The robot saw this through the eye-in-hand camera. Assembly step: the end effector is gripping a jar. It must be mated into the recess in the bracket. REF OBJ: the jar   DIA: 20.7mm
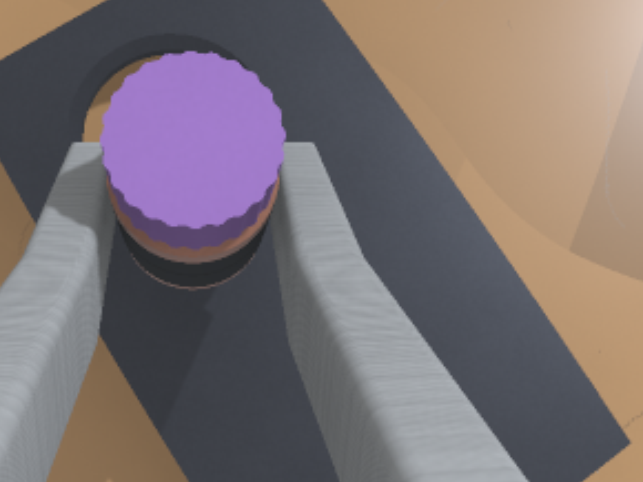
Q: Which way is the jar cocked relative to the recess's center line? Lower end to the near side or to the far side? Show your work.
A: If it were straight, the jar would be seen about 14° from end-on
It's seen about 12° from end-on
Its top leans 14 - 12 = 2° to the near side, so its lower end points to the far side
Final answer: far side
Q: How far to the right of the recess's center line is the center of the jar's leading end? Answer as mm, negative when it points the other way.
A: 1.4
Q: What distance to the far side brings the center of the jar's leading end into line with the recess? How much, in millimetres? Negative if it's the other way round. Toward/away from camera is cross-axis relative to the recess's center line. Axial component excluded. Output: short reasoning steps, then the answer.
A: Lower end at [192, 221], recess at [168, 126]
Gap along the axis ≈ 7.0 mm
Pushed straight in, it lands at [194, 232]
Its miss has a component of 108.7 px to the near side
Scale that way ≈ 6.18 px/mm
Offset = 108.7 / 6.18 = 17.6 mm
Final answer: 17.6
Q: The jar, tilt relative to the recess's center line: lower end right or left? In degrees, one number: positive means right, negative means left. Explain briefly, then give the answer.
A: Lower end at [192, 221]
30 mm back along its center line: [192, 167]
If it were straight, that would be at [184, 160]
The difference has a component of 7.6 px right
At about 8.52 px/mm, that's 7.6 / 8.52 = 0.9 mm
Its top leans asin(0.9 / 30) = 2° that way, so its lower end points left
Final answer: -2
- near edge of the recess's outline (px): [182, 212]
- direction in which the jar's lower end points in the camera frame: [0.00, 0.34, 0.94]
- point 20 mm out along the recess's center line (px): [160, 79]
